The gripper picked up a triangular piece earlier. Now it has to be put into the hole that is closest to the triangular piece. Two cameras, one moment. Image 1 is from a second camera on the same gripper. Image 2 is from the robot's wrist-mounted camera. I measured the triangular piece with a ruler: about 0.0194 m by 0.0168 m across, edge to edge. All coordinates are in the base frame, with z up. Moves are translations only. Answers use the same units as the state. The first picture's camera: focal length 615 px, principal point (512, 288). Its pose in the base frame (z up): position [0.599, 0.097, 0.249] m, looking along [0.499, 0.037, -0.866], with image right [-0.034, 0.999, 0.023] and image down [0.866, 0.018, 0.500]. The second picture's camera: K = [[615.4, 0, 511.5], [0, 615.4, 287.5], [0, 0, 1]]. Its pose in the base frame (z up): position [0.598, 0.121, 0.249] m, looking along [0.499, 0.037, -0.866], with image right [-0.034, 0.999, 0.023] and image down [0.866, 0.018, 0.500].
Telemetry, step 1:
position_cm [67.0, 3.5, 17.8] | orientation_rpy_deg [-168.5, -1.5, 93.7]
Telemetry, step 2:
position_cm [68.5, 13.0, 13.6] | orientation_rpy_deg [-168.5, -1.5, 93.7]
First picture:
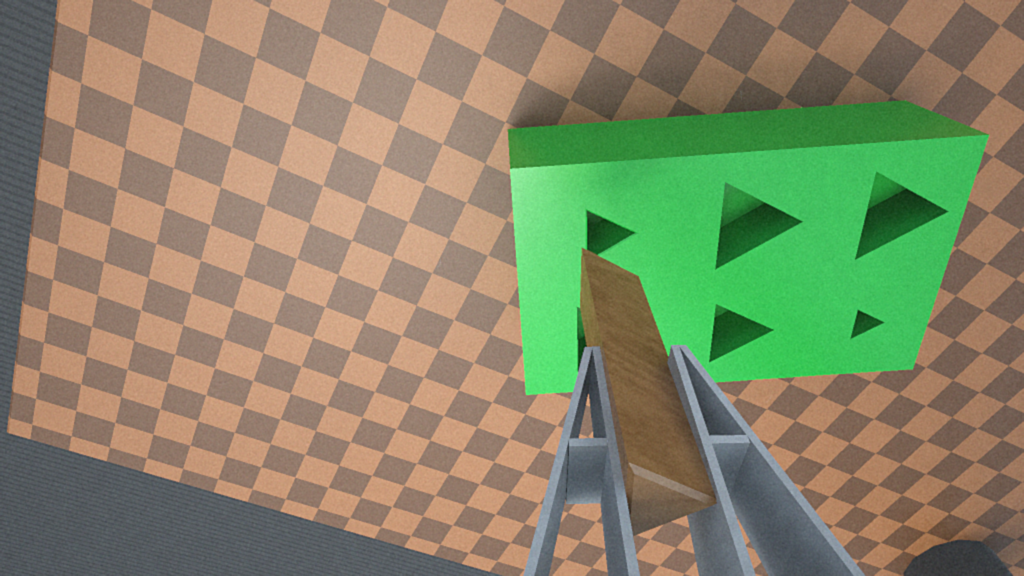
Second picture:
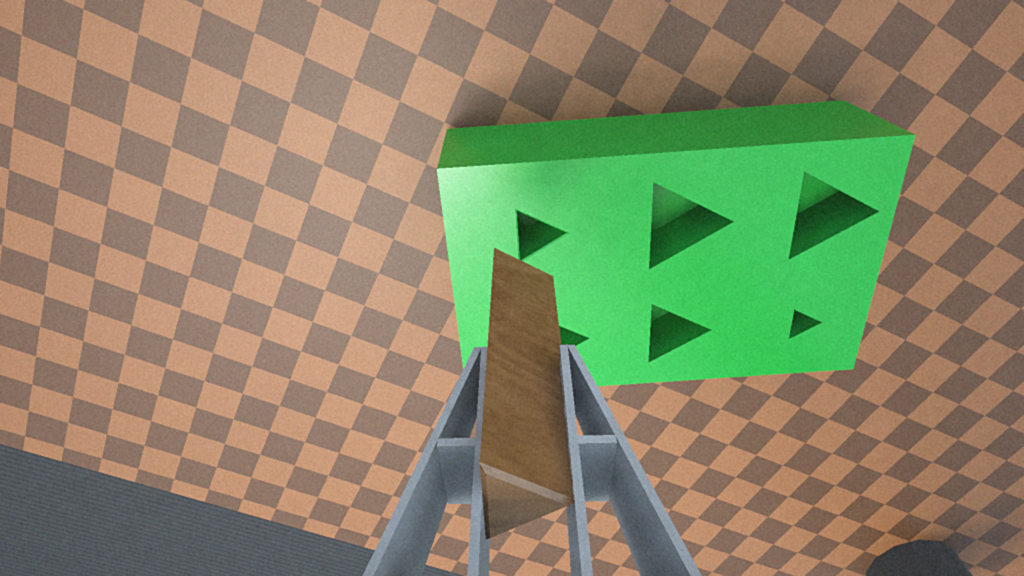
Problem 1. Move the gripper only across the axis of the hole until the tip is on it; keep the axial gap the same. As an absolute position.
[69.3, 13.9, 13.6]
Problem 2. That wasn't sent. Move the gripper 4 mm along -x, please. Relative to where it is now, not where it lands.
[-0.4, 0.0, 0.0]
